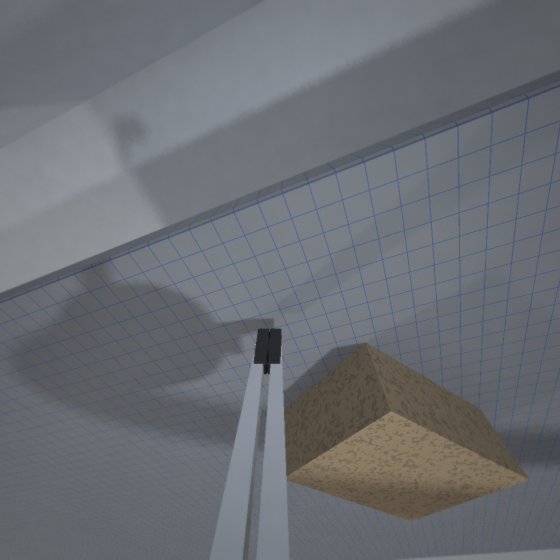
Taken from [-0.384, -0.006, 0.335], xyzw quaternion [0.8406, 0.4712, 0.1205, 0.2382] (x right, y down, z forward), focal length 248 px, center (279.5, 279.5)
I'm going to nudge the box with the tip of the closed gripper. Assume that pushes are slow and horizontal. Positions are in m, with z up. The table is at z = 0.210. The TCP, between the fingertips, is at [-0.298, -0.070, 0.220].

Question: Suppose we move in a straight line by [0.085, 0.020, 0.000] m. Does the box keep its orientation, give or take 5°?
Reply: Yes

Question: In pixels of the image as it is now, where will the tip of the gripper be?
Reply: [354, 396]

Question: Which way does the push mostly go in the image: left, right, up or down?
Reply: right

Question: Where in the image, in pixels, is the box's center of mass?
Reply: [390, 440]

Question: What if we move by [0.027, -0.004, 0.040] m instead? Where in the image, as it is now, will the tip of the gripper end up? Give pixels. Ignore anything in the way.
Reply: [286, 421]

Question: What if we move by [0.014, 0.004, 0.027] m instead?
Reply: [286, 380]
